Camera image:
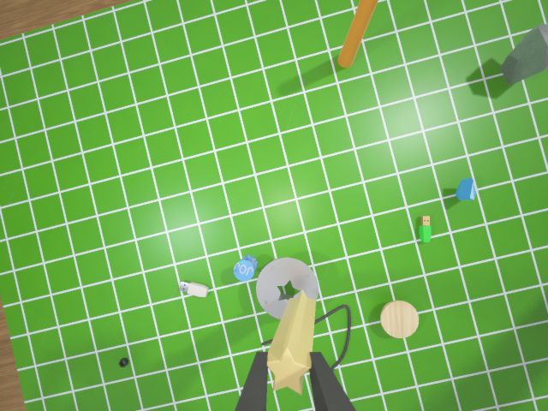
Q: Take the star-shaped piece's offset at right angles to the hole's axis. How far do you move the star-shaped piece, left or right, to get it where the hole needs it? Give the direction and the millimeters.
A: 14.6 mm left
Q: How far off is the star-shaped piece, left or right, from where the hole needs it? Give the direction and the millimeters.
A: 14.6 mm right
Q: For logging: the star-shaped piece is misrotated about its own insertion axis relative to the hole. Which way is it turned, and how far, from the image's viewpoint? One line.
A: counterclockwise 11 degrees
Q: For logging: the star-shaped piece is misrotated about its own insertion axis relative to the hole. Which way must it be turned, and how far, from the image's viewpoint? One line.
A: clockwise 11 degrees
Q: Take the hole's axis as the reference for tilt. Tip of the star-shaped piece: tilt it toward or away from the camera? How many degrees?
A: Toward, 2°
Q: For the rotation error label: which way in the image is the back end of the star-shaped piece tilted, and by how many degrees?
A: Left, 8°
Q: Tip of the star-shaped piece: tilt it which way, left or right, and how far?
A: 8° to the left
